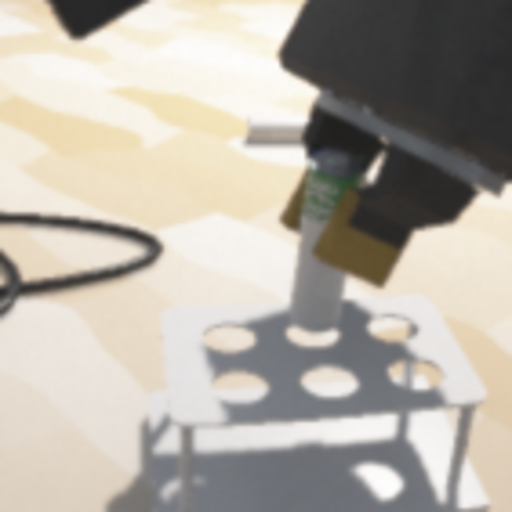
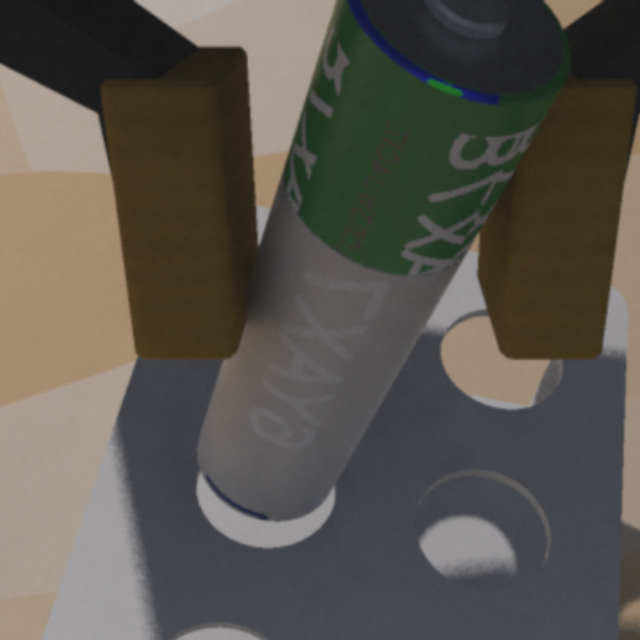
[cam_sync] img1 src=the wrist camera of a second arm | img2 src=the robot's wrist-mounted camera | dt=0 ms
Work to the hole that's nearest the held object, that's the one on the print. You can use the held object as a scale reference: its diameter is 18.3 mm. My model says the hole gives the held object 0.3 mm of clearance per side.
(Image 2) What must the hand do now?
Swing the held object's back end 11° left, pivoting on its tip. Then guide it straight in.
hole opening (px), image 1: (312, 332)
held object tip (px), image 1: (313, 317)
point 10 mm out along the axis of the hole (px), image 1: (314, 309)
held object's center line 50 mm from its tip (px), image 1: (332, 202)
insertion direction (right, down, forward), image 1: [-0.02, 0.95, 0.30]
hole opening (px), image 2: (266, 485)
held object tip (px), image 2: (267, 460)
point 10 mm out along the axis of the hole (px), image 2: (270, 445)
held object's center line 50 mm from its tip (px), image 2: (396, 166)
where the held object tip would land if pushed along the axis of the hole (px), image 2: (265, 485)
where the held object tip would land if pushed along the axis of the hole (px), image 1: (312, 332)
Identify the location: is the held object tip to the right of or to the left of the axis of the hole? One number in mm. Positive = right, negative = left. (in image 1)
-0.1
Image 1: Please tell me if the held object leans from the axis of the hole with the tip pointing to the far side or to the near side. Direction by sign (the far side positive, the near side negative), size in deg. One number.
+10
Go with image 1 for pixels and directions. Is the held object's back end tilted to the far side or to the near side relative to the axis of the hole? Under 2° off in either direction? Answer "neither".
near side
